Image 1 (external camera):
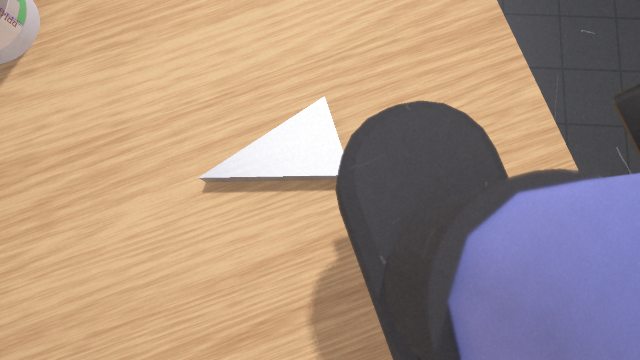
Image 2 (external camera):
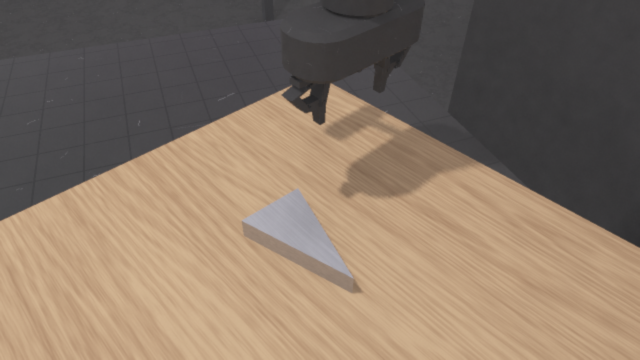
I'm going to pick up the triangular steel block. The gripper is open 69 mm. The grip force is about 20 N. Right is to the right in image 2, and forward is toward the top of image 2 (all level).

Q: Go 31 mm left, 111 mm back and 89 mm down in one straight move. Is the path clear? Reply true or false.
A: false
